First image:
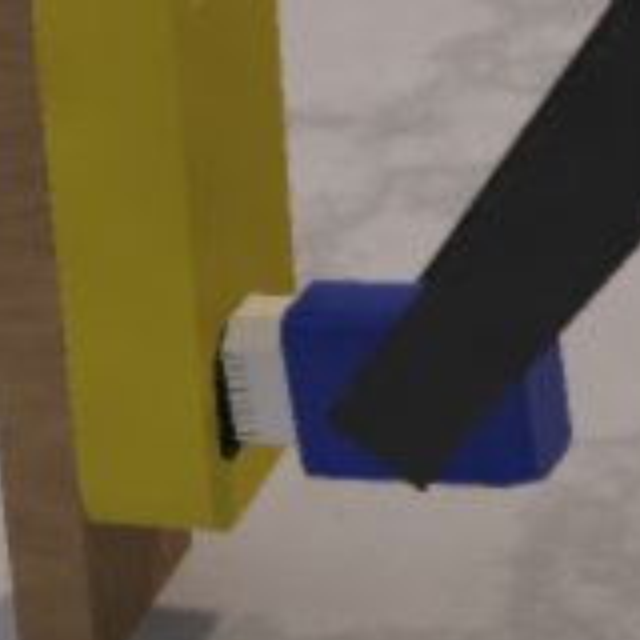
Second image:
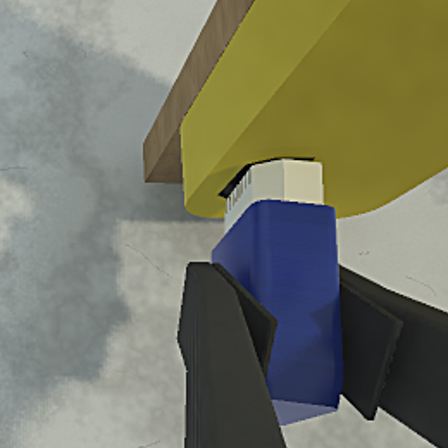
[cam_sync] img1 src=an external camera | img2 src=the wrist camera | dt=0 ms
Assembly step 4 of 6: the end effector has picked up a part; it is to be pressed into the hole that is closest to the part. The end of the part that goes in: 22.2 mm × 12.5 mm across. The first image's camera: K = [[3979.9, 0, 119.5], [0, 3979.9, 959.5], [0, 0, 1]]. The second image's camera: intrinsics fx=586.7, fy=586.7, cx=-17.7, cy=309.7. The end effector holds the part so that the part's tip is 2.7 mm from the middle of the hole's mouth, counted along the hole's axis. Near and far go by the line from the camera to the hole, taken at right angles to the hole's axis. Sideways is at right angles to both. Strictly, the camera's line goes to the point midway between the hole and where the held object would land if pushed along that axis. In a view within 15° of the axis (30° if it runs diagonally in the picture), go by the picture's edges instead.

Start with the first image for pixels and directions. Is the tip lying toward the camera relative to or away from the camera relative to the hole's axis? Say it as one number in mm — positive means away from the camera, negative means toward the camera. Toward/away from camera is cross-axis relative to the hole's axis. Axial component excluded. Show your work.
The first image: tip at (244, 376), hole at (229, 393)
The second image: tip at (266, 186), hole at (259, 181)
Let g be the gap along the axis, d the offset away from the first image's camera, and s the offset downward in the first image
s ≈ -2.8 mm
In the first image it looks 2.2 mm out along the axis: 0.95 g + 0.3 d = 2.2
In the second image it looks 1.4 mm across the axis (right is positive): 0.61 d - 0.79 s = 1.4
Solving: g = 2.7 mm, d = -1.3 mm
So: -1.3

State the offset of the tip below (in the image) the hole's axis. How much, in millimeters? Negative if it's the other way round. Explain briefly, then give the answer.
Tip at (244, 376), hole at (229, 393)
Gap along the axis ≈ 2.7 mm
Pushed straight in, it lands at (227, 375)
Its miss has a component of 17.8 px up in the image
Scale that way ≈ 6.42 px/mm
Offset = 17.8 / 6.42 = 2.8 mm
So: -2.8

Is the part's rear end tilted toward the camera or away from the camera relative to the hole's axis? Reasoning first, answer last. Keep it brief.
If it were straight, the part would be seen about 73° from end-on
It's seen about 65° from end-on
Its rear end leans 73 - 65 = 8° toward the camera, so its tip points away from the camera
So: toward

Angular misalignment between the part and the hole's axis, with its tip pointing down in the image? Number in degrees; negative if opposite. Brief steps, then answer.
Tip at (244, 376)
50 mm back along its center line: (542, 388)
If it were straight, that would be at (555, 398)
The difference has a component of 8.5 px up in the image
At about 6.65 px/mm, that's 8.5 / 6.65 = 1.3 mm
Its rear end leans asin(1.3 / 50) = 1° that way, so its tip points down in the image
So: 1
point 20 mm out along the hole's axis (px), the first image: (351, 402)
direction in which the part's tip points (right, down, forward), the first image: [-0.89, -0.10, 0.45]
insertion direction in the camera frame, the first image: [-0.94, -0.11, 0.32]
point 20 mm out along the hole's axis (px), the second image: (267, 265)
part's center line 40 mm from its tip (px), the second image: (268, 361)
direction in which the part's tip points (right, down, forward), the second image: [0.14, -0.94, 0.30]
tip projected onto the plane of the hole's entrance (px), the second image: (265, 175)

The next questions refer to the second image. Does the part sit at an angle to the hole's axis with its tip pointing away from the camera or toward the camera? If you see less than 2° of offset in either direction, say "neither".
away

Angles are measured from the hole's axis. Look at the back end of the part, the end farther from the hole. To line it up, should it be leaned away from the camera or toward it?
Away

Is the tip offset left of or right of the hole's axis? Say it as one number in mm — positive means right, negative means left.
1.4

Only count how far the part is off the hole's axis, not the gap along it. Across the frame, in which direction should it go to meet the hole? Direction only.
left
